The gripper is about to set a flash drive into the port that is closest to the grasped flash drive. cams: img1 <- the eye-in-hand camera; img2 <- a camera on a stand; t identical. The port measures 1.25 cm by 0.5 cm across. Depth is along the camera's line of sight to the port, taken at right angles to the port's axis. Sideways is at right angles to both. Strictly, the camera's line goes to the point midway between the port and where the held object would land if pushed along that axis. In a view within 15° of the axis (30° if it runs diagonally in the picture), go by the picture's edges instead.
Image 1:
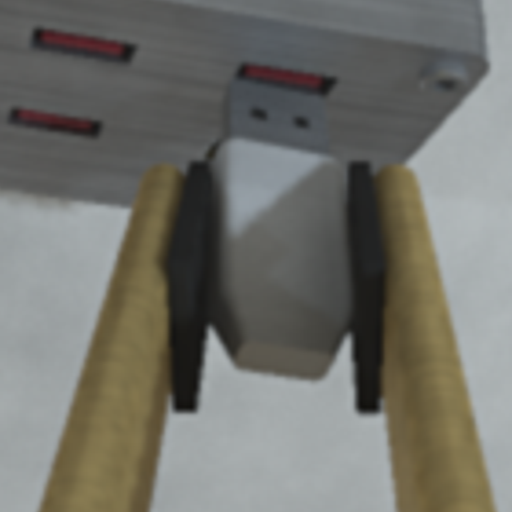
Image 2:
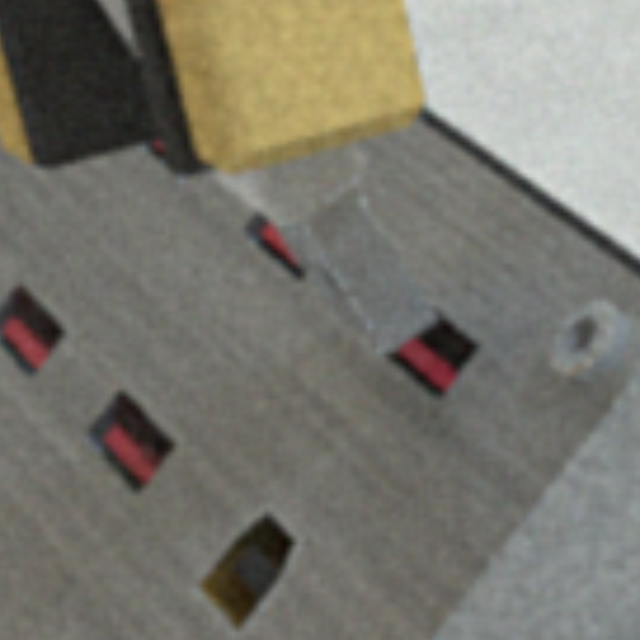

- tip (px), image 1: (273, 100)
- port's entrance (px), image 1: (285, 80)
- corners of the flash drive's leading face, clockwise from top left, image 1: (230, 76), (325, 96), (314, 122), (220, 103)
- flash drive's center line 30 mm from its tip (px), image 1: (280, 289)
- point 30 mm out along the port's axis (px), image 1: (287, 311)
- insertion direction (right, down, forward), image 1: [-0.01, -0.80, 0.60]
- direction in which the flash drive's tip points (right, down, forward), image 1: [-0.04, -0.56, 0.83]
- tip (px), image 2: (383, 315)
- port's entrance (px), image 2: (423, 343)
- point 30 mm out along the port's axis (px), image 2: (96, 96)
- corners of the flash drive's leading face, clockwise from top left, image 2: (328, 310), (379, 275), (440, 320), (388, 357)
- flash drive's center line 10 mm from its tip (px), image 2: (310, 201)
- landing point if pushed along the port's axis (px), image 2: (413, 337)
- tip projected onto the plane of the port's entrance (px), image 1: (273, 78)
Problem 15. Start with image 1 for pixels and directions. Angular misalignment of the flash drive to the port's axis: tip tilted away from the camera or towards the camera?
away
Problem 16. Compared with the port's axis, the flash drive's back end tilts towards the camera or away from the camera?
towards
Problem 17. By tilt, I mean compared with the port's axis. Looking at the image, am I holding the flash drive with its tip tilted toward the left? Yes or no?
Yes
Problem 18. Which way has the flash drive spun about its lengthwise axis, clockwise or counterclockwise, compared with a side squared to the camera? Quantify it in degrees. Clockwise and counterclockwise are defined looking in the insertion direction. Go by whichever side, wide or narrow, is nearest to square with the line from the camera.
clockwise, 19 degrees
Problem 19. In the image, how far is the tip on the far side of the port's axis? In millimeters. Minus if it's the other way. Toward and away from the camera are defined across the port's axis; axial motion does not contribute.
0
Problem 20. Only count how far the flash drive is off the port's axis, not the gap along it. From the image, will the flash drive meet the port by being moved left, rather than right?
No
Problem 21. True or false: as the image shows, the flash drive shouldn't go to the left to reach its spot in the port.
True
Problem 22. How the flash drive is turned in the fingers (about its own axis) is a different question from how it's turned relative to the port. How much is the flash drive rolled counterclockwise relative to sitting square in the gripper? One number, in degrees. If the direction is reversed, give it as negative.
-18
